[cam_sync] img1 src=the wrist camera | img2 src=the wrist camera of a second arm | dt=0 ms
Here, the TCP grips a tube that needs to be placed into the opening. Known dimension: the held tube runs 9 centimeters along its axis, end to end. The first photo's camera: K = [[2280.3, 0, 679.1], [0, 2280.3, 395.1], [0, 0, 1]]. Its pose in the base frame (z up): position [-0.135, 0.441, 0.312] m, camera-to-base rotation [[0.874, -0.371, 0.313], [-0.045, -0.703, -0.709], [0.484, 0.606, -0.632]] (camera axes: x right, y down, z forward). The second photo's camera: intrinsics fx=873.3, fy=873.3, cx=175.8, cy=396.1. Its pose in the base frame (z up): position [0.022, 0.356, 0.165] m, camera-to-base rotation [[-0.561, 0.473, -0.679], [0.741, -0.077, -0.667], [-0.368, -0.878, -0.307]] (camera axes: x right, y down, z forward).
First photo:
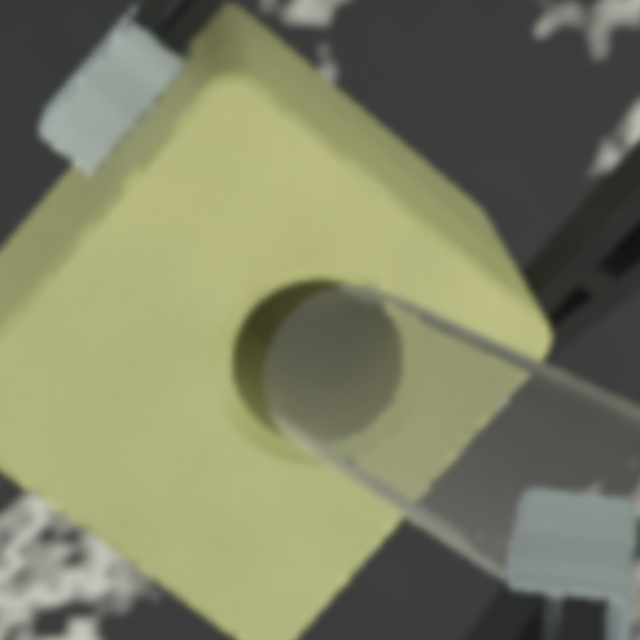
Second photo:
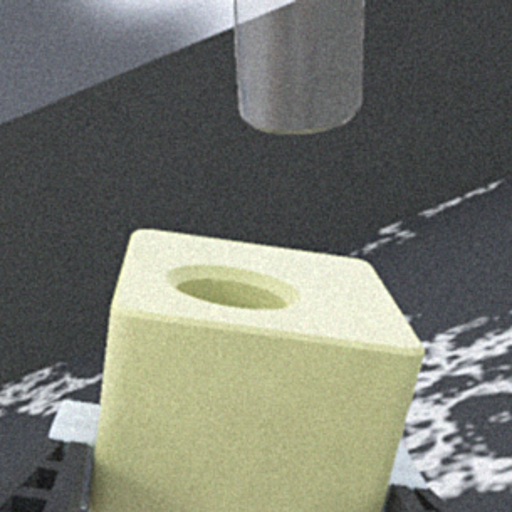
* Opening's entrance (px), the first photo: (319, 366)
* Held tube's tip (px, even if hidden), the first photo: (345, 369)
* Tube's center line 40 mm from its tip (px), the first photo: (541, 477)
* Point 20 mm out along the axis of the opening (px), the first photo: (330, 422)
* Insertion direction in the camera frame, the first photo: [-0.20, -0.30, 0.93]
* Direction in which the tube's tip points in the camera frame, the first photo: [-0.52, -0.23, 0.82]
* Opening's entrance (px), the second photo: (233, 285)
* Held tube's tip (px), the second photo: (300, 112)
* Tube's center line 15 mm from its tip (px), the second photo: (297, 3)
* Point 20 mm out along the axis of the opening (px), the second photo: (254, 163)
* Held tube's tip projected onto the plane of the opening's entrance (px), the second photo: (264, 302)
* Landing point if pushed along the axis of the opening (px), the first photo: (327, 293)
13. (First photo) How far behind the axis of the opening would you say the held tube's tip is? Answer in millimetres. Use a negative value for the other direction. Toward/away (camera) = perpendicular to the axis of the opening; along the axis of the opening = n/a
-8.0
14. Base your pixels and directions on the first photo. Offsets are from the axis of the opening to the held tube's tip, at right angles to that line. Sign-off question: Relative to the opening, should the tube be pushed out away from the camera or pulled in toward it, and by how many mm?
Out away from the camera, 8.0 mm
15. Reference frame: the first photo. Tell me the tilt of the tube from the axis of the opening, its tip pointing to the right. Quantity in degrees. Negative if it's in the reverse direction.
-20
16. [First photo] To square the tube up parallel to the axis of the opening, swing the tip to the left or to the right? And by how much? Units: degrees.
Right, 20°
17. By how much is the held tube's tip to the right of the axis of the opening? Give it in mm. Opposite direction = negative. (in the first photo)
2.5
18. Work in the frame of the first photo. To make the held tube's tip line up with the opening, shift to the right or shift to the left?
Left
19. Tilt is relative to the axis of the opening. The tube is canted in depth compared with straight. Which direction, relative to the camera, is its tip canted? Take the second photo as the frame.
Away from the camera
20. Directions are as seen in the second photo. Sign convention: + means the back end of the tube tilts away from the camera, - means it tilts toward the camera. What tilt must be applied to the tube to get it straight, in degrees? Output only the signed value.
+16
